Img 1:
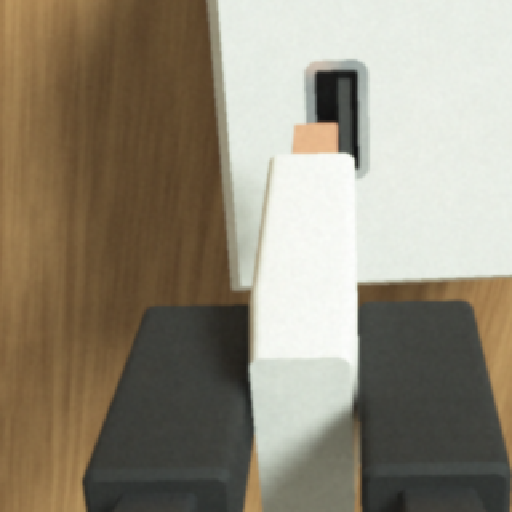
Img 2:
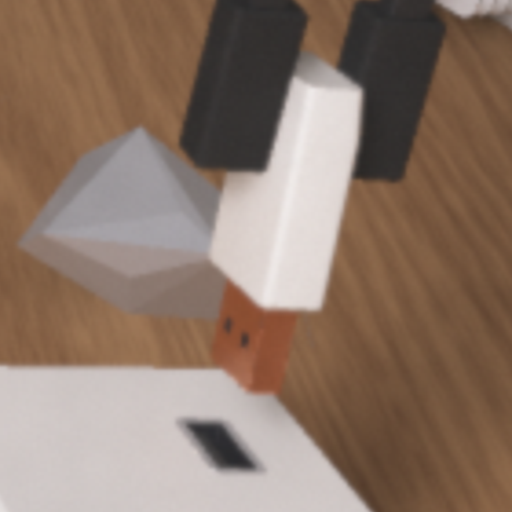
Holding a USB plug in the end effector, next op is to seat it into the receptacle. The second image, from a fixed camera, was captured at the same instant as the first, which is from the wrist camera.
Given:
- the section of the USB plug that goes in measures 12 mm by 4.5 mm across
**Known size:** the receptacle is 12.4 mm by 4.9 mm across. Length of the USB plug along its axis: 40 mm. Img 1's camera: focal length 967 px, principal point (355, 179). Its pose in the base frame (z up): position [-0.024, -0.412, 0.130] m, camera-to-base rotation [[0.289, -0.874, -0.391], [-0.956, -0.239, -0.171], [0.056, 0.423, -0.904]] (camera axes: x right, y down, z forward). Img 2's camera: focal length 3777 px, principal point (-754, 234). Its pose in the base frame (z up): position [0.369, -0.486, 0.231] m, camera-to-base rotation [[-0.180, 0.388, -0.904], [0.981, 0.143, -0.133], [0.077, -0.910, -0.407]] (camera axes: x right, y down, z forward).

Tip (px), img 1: (317, 172)
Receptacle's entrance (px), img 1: (337, 121)
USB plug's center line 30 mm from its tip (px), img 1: (308, 356)
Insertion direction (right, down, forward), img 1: [-0.06, -0.42, 0.90]
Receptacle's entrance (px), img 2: (220, 445)
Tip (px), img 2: (244, 377)
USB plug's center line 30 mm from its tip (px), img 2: (294, 145)
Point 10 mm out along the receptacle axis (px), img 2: (235, 372)
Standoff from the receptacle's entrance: 8.2 mm
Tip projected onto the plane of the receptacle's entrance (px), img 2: (232, 436)
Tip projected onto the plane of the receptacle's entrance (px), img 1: (316, 142)

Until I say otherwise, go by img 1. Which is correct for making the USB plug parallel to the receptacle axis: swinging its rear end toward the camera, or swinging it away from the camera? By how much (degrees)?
Toward, 5°

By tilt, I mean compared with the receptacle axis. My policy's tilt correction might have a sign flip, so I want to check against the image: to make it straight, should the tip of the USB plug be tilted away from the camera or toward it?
The tip should be tilted away from the camera.

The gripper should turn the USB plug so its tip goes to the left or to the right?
So the tip goes to the left.

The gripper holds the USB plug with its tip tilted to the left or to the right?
The tip is tilted to the right.

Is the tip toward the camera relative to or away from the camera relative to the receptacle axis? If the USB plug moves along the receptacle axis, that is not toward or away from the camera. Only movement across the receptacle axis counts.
Away

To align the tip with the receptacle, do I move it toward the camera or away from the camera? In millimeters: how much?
Toward, 2.4 mm

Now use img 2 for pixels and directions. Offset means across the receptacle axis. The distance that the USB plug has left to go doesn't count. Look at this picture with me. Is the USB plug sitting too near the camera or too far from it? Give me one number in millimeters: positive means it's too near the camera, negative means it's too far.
-3.4 mm

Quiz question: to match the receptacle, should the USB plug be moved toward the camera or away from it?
Toward it
